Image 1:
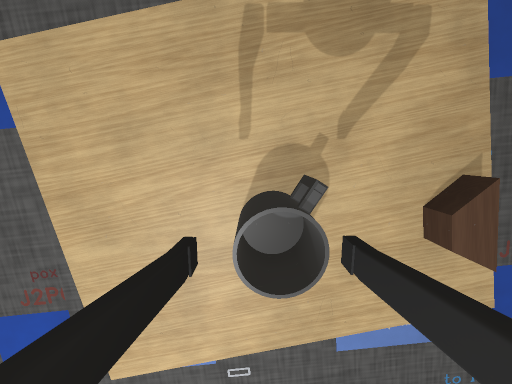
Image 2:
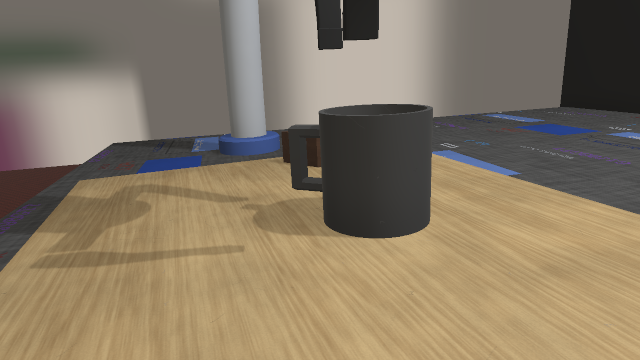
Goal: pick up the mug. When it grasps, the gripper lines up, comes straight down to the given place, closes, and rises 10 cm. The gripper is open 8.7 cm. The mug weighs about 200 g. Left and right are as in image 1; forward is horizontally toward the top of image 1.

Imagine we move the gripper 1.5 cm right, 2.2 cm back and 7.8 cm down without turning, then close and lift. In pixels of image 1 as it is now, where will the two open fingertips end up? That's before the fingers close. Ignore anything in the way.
(233, 237) and (323, 236)

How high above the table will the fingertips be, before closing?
4.6 cm

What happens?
It's held firmly, and lifts cleanly.
